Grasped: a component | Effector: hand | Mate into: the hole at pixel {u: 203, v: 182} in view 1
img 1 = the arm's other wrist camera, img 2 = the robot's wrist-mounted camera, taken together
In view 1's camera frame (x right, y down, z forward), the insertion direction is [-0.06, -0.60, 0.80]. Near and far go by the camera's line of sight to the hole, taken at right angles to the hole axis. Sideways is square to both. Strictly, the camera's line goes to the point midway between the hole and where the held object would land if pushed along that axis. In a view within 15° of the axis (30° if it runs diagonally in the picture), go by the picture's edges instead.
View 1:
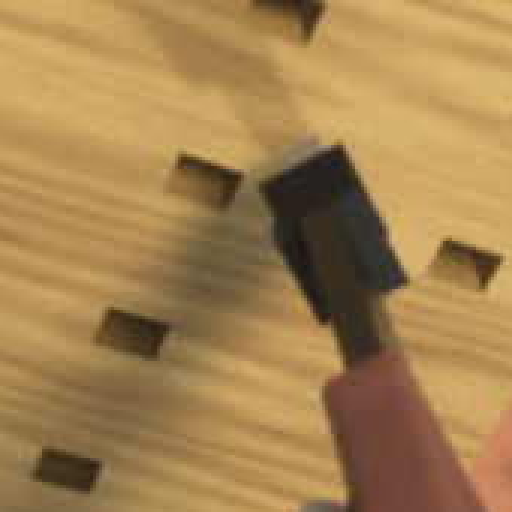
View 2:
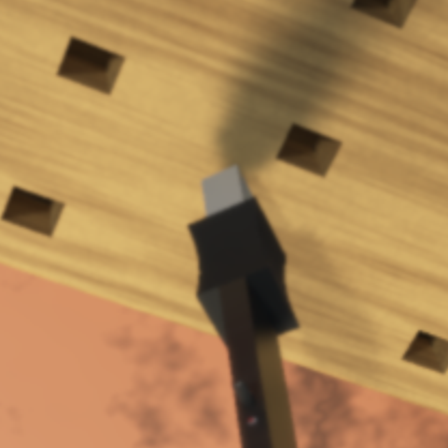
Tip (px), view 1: (311, 173)
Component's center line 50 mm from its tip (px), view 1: (407, 451)
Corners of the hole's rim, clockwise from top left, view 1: (179, 151), (245, 173), (225, 213), (160, 192)
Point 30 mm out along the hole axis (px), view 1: (225, 404)
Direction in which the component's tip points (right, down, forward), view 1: [-0.07, -0.42, 0.91]
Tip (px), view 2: (229, 191)
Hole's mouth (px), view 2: (309, 150)
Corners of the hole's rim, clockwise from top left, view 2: (292, 122), (343, 142), (324, 177), (274, 158)
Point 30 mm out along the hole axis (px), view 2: (365, 281)
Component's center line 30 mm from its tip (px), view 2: (261, 391)
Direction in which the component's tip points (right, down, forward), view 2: [-0.05, -0.76, 0.65]
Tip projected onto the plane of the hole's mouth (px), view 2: (225, 177)
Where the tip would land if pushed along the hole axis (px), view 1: (307, 150)
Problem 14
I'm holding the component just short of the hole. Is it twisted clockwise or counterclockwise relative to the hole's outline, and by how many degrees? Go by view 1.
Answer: Clockwise, 41 degrees.
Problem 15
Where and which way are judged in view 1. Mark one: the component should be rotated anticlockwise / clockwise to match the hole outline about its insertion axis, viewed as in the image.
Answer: anticlockwise
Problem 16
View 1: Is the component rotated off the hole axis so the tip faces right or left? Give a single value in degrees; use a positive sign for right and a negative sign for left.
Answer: -2
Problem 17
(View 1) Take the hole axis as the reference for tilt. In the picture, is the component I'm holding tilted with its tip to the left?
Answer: Yes
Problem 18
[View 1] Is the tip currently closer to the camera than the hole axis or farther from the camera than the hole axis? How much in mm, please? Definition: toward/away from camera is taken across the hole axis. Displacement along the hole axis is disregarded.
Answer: Closer, 1.6 mm
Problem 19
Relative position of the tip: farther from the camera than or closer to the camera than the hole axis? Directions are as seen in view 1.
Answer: Closer
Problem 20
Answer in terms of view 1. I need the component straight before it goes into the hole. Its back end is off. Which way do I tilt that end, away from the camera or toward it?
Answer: Away from the camera.
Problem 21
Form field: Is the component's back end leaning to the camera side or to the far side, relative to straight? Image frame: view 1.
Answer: The back end leans 12° to the camera side.
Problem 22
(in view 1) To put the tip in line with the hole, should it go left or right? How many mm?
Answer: Left, 9.0 mm
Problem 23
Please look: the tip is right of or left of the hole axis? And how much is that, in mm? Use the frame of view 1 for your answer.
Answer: Right, 9.0 mm
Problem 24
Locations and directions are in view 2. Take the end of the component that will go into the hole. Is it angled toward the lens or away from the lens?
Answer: Toward the lens
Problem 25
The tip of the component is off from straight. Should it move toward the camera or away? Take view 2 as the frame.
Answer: away
